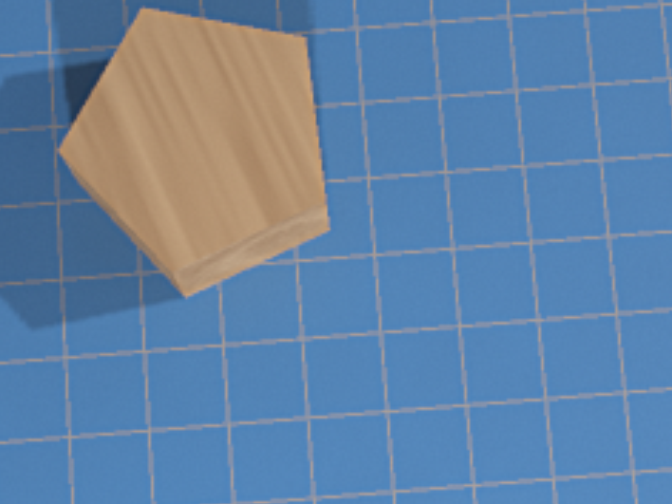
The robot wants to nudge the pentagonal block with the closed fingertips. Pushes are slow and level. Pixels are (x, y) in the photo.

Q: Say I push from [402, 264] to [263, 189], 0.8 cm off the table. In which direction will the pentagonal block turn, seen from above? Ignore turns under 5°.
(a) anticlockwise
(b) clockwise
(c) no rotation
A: c
